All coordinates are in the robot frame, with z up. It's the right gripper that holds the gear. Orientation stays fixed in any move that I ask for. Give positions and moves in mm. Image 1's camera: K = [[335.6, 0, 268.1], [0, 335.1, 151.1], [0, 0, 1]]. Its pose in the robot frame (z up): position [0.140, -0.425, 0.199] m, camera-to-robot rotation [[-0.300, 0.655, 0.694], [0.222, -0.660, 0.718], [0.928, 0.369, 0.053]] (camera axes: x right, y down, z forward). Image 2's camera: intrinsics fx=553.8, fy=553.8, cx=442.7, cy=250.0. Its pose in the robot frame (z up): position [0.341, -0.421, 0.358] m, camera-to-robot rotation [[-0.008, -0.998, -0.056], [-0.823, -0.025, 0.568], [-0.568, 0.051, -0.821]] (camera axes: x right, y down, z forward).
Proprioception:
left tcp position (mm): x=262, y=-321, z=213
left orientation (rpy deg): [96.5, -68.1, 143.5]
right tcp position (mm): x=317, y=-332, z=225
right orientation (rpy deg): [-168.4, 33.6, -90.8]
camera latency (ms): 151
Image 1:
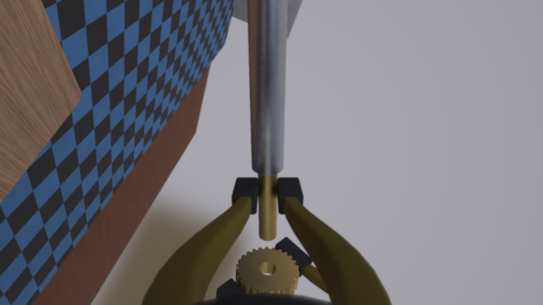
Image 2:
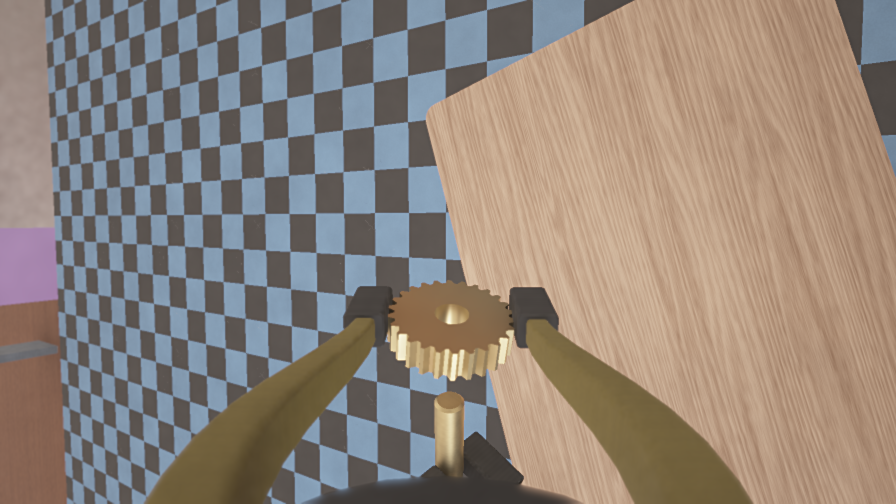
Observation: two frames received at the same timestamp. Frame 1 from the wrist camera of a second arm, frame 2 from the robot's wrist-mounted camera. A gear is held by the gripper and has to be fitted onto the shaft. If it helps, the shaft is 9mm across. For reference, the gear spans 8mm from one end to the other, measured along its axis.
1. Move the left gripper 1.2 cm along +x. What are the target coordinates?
x=274, y=-321, z=213

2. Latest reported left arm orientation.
[96.5, -68.1, 143.5]
